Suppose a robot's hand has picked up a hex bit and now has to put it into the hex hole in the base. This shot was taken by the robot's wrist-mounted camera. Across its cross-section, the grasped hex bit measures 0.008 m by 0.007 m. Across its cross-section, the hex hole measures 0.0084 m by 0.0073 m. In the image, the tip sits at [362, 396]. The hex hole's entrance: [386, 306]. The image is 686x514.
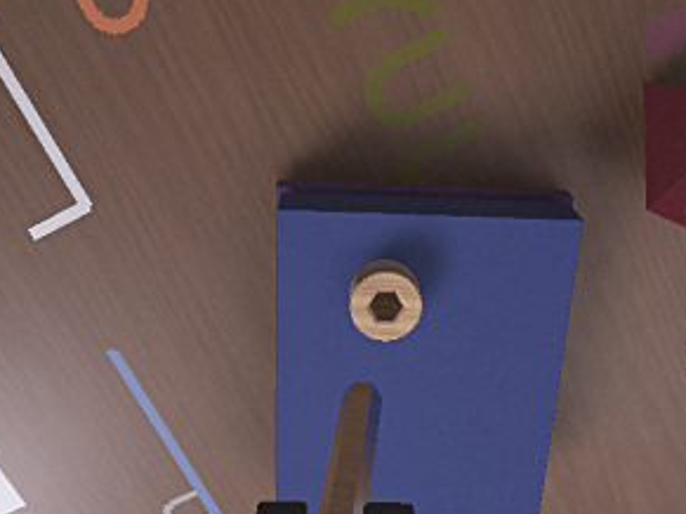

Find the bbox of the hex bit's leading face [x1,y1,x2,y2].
[346, 382, 378, 409]

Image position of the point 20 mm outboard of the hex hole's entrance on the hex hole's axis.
[389, 335]

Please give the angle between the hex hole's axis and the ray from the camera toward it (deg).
18°

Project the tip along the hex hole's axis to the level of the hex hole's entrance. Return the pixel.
[359, 323]

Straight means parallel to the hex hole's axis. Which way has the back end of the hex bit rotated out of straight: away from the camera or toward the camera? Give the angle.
Away from the camera, 3°

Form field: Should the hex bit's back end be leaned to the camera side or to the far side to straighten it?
The back end should be leaned 3° to the camera side.

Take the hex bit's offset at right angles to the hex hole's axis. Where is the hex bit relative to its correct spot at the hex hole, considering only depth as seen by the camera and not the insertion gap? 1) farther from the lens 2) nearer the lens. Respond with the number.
1

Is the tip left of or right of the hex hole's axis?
left

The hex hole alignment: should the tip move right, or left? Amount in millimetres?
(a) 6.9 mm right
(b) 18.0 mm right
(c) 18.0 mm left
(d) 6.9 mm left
a

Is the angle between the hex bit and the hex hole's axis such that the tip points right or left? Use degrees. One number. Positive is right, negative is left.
+6

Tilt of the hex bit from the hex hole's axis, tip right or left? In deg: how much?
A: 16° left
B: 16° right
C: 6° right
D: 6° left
C
